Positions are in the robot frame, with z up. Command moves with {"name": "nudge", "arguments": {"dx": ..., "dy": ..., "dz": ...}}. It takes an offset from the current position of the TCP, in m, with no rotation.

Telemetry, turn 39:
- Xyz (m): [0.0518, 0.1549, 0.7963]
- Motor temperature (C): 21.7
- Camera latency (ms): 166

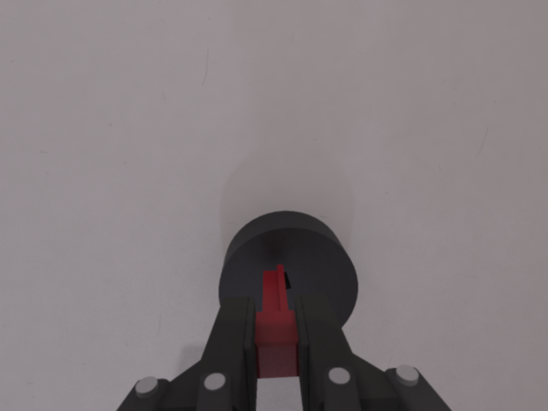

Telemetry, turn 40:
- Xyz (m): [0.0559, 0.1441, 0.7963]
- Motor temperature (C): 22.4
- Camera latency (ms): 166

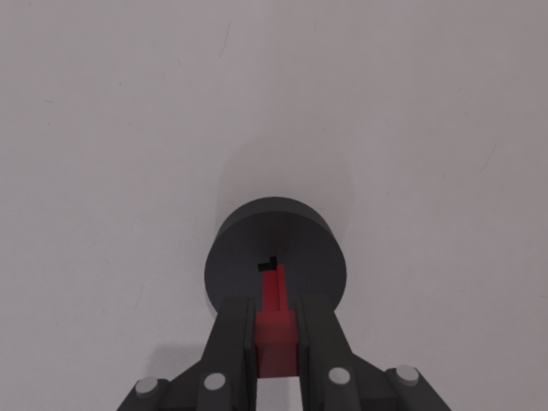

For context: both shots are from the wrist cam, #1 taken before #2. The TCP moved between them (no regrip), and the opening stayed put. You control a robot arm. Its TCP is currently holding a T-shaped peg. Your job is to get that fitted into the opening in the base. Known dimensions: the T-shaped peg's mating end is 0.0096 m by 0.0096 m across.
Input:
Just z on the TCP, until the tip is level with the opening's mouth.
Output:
{"name": "nudge", "arguments": {"dx": 0.0000, "dy": 0.0000, "dz": -0.0090}}
